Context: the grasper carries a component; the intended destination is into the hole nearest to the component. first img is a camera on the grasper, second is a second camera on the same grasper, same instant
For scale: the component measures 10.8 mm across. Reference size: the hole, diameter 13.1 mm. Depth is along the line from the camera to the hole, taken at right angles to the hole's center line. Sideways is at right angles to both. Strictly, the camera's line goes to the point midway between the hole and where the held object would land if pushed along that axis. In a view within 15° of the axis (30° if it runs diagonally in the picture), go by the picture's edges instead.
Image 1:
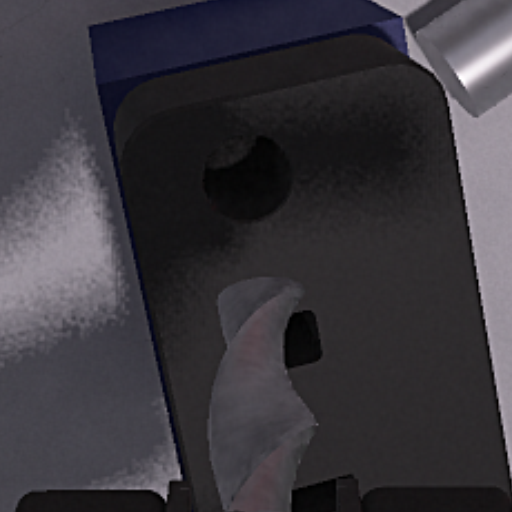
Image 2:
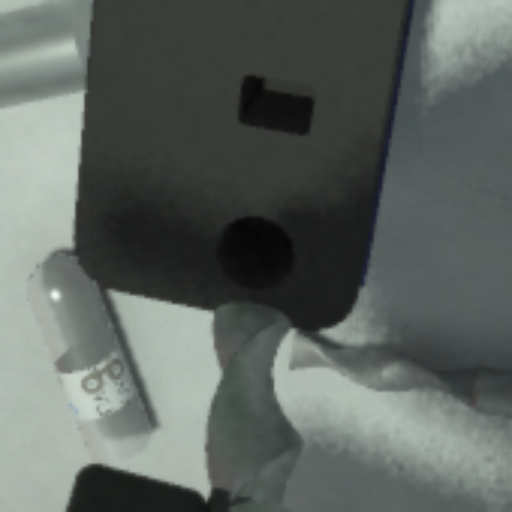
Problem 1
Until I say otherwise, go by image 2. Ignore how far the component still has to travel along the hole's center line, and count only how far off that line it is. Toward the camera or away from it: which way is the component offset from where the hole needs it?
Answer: Toward
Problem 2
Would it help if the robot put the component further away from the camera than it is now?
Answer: Yes
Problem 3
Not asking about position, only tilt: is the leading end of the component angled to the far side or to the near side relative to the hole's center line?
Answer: far side
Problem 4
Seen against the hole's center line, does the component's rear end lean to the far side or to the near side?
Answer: near side
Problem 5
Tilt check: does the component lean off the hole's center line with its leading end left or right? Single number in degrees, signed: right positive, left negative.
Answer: -9
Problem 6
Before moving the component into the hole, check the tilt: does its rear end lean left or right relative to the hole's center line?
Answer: right
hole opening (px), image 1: [247, 178]
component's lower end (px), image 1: [261, 295]
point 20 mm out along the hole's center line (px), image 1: [272, 224]
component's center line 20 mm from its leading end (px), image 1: [262, 389]
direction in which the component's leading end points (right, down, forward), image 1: [0.00, -0.22, 0.98]
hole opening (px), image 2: [255, 254]
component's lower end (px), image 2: [252, 319]
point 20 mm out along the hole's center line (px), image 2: [231, 313]
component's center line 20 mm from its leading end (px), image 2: [253, 399]
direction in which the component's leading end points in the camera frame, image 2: [0.00, -0.22, 0.98]
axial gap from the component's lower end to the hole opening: 29.1 mm
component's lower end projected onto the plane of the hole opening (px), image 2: [283, 231]
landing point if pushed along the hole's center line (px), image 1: [227, 217]
